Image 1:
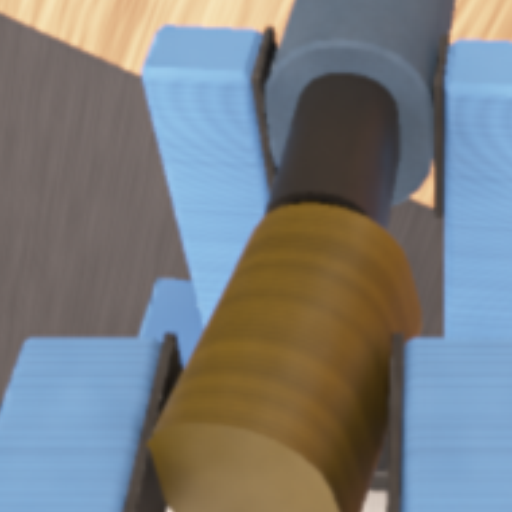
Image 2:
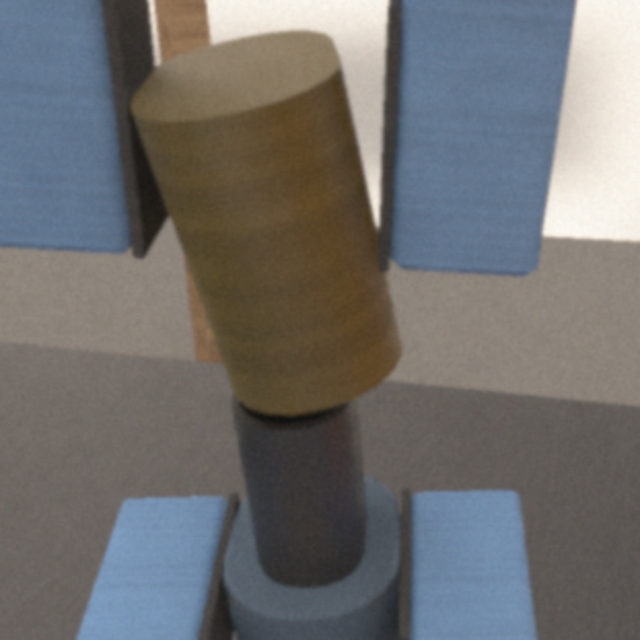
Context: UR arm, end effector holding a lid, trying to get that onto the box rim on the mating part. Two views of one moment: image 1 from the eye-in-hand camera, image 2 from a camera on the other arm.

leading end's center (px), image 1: [338, 282]
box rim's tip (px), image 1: [321, 254]
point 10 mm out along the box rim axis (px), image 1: [304, 325]
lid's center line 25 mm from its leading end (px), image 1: [254, 489]
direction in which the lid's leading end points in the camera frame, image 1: [0.23, -0.69, 0.69]
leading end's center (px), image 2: [314, 348]
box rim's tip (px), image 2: [295, 380]
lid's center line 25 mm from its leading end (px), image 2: [241, 90]
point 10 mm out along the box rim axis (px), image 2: [283, 290]
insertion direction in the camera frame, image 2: [0.03, 0.82, 0.57]
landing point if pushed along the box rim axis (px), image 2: [318, 380]
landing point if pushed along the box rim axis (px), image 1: [343, 257]
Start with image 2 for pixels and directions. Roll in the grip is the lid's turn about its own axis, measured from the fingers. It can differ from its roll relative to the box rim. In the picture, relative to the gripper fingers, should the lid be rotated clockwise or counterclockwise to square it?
It should be rotated clockwise.
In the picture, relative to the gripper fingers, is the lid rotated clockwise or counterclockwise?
It's rotated counterclockwise.
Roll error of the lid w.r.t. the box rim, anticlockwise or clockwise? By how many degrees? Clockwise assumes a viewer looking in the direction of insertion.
anticlockwise, 10°
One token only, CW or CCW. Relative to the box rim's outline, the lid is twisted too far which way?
CCW
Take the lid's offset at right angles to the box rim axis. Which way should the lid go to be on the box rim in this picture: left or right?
left
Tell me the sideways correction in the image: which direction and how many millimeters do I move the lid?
Left, 2.3 mm
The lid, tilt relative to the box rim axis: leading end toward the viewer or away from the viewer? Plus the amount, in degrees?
0°
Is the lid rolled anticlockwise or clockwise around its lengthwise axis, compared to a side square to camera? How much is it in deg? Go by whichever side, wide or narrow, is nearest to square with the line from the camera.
clockwise, 4°
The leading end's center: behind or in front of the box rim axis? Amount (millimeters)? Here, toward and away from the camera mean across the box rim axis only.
in front, 0.5 mm
